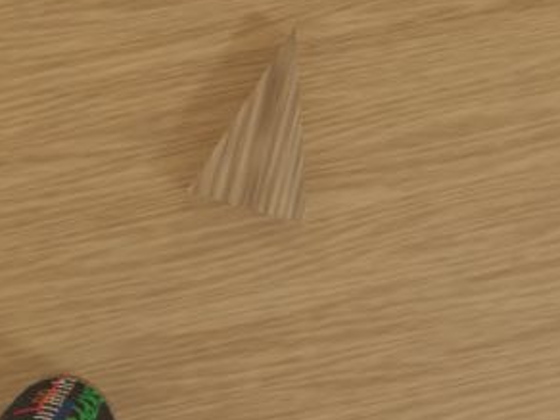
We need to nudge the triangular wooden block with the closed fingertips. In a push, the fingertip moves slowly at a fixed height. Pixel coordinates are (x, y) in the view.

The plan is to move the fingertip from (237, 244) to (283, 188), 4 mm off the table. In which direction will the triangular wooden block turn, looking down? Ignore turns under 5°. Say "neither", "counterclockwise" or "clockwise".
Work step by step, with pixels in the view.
In the view, it goes mostly up.
The center of mass is at (261, 146).
The push's line passes right of the center of mass.
Pushing up, right of the center of mass, turns it counterclockwise.
Answer: counterclockwise
